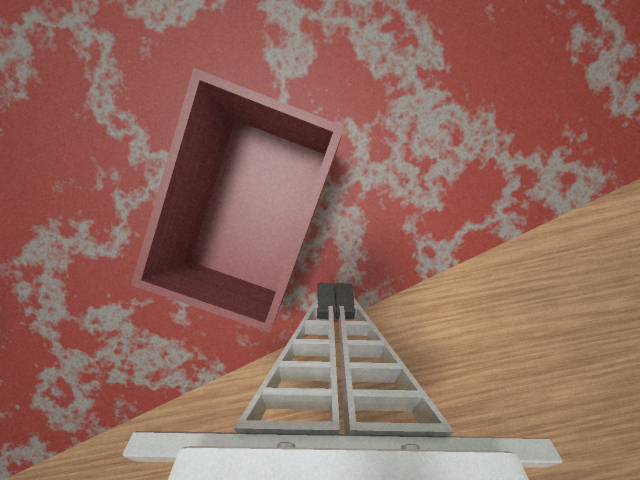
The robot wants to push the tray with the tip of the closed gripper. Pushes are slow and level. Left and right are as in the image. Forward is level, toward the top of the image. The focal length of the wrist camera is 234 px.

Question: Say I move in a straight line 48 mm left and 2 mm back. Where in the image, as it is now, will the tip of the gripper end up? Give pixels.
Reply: (244, 291)

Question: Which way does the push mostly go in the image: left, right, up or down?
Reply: left

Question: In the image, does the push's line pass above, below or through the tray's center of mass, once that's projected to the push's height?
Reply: Below it

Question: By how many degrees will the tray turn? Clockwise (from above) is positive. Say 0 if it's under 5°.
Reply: 24
